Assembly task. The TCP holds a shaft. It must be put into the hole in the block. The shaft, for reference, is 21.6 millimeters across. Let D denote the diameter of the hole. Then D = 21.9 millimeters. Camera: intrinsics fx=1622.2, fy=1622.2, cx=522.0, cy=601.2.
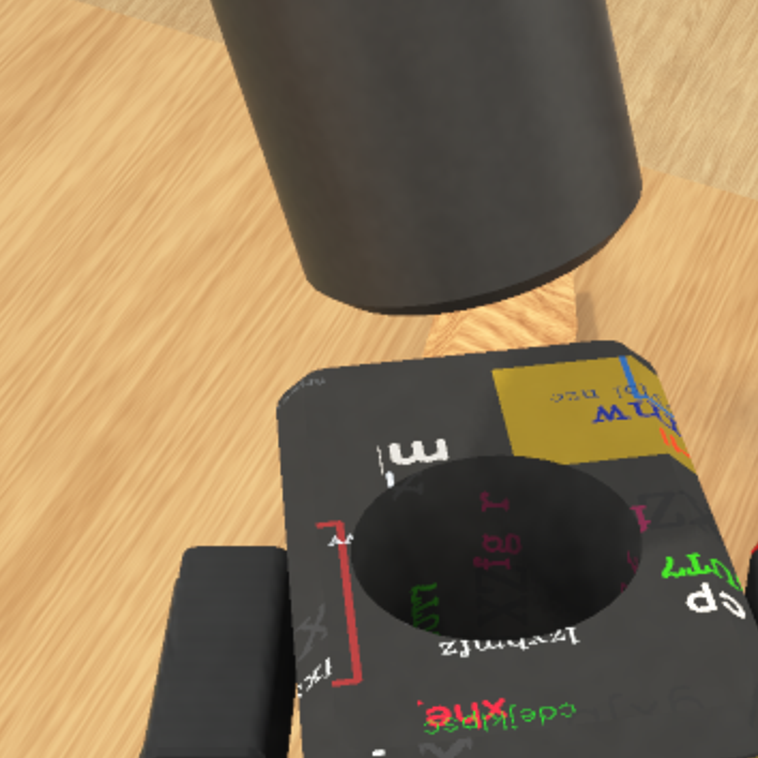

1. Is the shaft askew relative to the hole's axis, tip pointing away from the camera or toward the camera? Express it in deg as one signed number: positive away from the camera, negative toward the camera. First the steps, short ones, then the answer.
If it were straight, the shaft would be seen about 61° from end-on
It's seen about 67° from end-on
Its rear end leans 67 - 61 = 6° away from the camera, so its tip points toward the camera
Answer: -6
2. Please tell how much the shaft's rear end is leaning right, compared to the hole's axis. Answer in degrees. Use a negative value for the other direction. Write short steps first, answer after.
Tip at (476, 240)
10 mm back along its center line: (433, 85)
If it were straight, that would be at (469, 86)
The difference has a component of 35.9 px left
At about 17.09 px/mm, that's 35.9 / 17.09 = 2.1 mm
Its rear end leans asin(2.1 / 10) = 12° that way, so its tip points right
Answer: -12
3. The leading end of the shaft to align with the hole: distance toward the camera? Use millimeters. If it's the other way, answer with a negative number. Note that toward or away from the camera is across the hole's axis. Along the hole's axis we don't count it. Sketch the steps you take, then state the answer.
Tip at (476, 240), hole at (496, 542)
Gap along the axis ≈ 27.0 mm
Pushed straight in, it lands at (489, 570)
Its miss has a component of 28.0 px toward the camera
Scale that way ≈ 8.64 px/mm
Offset = 28.0 / 8.64 = 3.2 mm
Answer: -3.2
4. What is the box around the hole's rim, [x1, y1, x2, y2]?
[350, 455, 641, 641]
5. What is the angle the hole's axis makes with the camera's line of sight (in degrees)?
51
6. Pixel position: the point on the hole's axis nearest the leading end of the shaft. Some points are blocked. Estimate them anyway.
(484, 215)
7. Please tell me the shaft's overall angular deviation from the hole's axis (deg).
13
